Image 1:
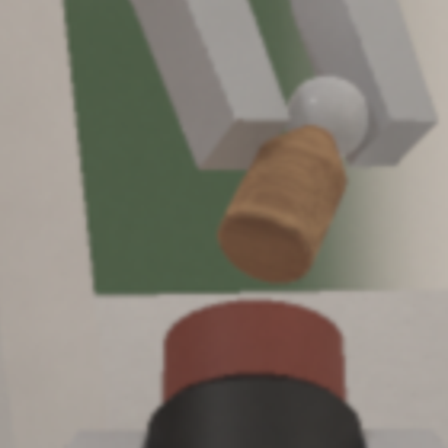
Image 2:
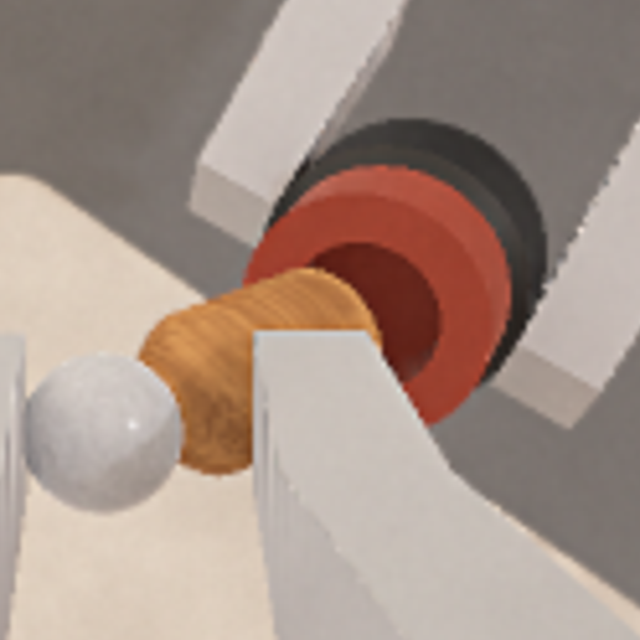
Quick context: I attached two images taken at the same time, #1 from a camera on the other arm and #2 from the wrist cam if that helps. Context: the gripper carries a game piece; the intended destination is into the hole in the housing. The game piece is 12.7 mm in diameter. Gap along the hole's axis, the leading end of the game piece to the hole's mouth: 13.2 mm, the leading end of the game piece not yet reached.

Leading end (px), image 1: (263, 250)
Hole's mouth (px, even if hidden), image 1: (253, 346)
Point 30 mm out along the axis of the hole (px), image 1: (251, 152)
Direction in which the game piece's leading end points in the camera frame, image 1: [-0.35, 0.73, -0.59]
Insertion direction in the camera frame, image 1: [0.00, 0.86, -0.51]
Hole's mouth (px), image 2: (363, 317)
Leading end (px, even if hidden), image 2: (320, 345)
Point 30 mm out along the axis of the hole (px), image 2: (272, 444)
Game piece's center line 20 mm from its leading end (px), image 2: (159, 410)
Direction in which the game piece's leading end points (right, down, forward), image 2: [0.67, -0.14, 0.73]
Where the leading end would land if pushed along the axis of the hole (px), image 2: (357, 296)
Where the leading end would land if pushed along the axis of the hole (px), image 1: (264, 341)

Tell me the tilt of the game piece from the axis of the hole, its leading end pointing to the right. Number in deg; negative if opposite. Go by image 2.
21.7

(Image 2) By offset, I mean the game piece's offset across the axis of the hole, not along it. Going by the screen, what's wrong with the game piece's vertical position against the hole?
It's high

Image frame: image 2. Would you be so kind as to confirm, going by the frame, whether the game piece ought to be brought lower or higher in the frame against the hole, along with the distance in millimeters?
Lower, 1.8 mm

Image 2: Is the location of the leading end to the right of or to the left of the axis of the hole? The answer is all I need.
Left

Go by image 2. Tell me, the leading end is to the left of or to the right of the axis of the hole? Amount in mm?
0.7 mm left
